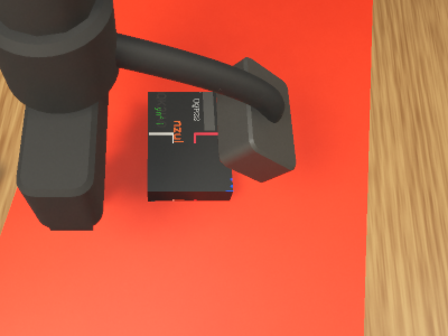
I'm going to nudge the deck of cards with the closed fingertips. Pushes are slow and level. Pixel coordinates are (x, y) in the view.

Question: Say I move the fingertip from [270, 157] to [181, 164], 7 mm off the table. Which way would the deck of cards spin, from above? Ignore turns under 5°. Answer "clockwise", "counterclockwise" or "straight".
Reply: clockwise
